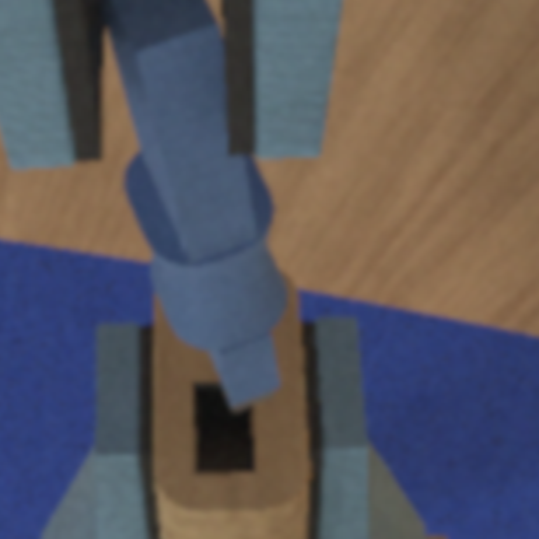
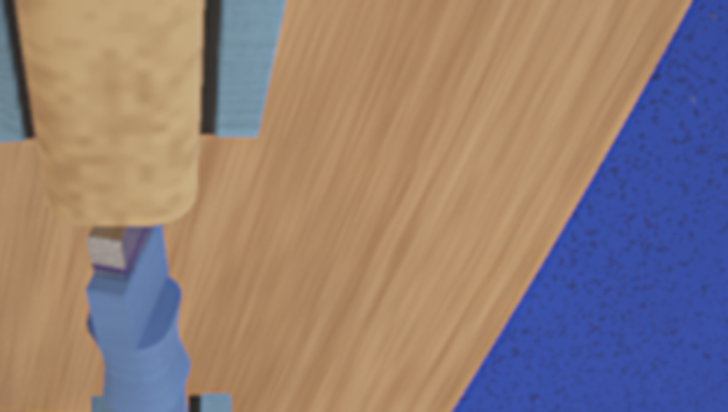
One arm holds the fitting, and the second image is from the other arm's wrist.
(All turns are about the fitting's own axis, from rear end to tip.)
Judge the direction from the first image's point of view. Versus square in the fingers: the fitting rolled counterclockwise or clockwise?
Counterclockwise
